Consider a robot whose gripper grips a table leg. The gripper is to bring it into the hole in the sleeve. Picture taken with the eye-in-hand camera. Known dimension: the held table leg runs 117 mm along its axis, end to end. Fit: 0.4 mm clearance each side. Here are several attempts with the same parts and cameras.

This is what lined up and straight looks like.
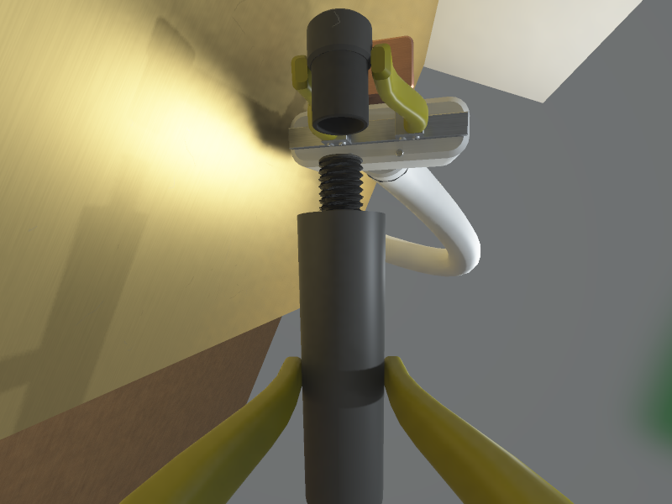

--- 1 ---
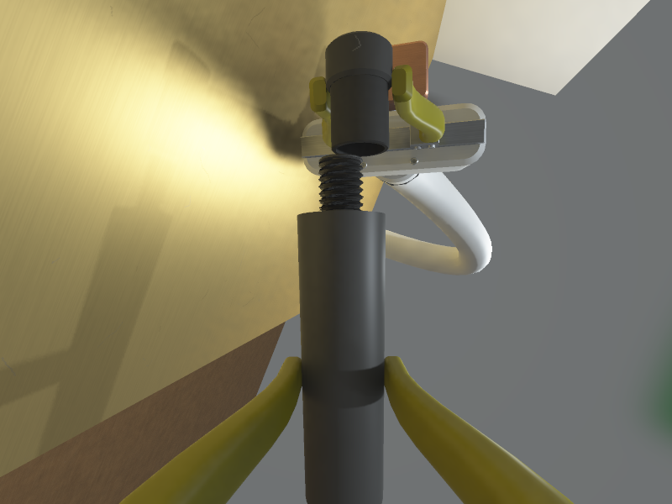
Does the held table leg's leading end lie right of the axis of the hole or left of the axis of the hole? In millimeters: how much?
6.8 mm left

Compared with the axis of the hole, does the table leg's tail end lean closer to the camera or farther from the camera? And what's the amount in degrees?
1 deg closer

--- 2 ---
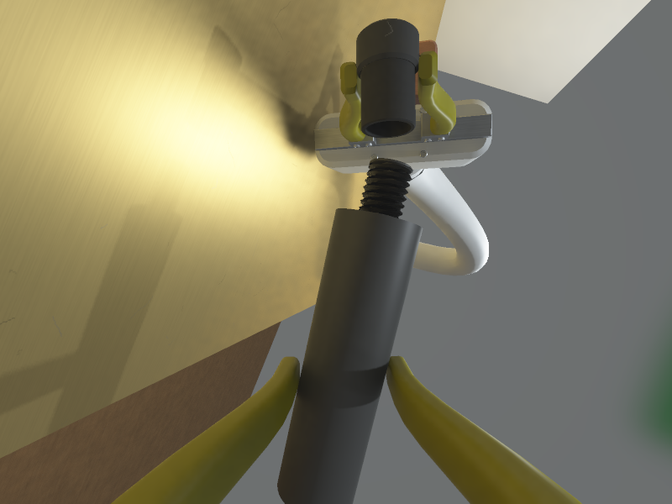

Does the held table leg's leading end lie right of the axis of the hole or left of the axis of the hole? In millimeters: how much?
1.0 mm right

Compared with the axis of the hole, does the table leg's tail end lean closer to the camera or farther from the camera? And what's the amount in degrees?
3 deg closer
